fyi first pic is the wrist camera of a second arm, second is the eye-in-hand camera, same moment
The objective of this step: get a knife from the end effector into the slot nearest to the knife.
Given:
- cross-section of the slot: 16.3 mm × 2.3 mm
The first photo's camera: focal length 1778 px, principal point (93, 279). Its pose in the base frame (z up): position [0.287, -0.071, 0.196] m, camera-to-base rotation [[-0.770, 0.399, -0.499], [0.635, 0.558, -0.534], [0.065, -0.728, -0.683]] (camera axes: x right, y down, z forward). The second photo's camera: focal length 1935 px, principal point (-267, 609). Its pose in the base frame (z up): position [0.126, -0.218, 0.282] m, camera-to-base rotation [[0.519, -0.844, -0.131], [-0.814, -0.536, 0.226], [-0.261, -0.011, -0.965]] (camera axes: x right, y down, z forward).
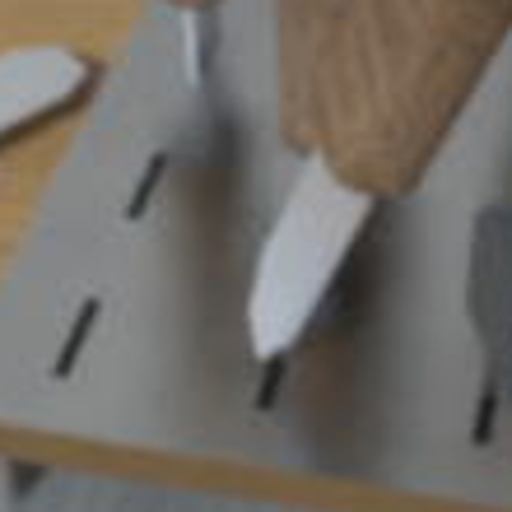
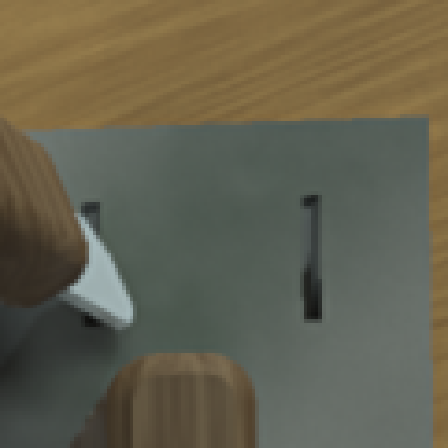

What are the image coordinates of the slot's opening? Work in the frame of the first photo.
(276, 367)
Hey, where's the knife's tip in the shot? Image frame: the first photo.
(256, 334)
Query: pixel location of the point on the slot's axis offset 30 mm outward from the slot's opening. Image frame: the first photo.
(272, 189)
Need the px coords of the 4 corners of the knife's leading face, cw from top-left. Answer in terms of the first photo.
(249, 310), (254, 311), (263, 358), (258, 358)
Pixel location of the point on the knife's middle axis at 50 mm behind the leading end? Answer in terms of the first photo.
(403, 62)
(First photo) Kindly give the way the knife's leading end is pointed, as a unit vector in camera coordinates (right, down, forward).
[-0.27, 0.64, 0.72]
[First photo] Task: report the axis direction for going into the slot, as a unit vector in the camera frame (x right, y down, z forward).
[0.08, 0.76, 0.65]
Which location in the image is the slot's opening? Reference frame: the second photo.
(91, 264)
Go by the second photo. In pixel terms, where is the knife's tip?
(119, 284)
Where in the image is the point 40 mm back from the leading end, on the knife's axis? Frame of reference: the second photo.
(13, 219)
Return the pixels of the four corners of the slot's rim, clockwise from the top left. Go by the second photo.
(81, 203), (99, 202), (100, 326), (82, 326)
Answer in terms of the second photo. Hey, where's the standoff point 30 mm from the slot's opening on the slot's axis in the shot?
(110, 214)
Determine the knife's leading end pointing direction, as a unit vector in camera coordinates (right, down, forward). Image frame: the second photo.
[0.47, 0.03, 0.88]
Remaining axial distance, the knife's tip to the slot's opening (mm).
2.5 mm
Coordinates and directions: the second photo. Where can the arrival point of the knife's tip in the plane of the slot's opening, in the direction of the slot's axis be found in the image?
(117, 287)
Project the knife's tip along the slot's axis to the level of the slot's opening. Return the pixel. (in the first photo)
(256, 348)
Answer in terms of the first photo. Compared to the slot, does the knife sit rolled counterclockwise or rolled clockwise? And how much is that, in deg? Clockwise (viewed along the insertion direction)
Counterclockwise, 23°
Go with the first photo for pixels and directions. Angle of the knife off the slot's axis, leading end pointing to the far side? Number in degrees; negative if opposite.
+7
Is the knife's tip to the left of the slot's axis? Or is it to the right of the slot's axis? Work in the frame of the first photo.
Left
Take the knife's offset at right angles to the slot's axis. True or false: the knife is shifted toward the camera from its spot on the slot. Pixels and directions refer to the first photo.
False
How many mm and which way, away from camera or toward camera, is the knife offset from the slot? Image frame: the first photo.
3.9 mm away from the camera.
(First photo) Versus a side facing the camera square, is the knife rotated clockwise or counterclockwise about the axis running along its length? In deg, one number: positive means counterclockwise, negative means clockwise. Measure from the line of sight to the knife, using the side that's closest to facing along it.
+29
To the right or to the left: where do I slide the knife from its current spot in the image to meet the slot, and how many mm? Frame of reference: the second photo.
To the left, 3.4 mm
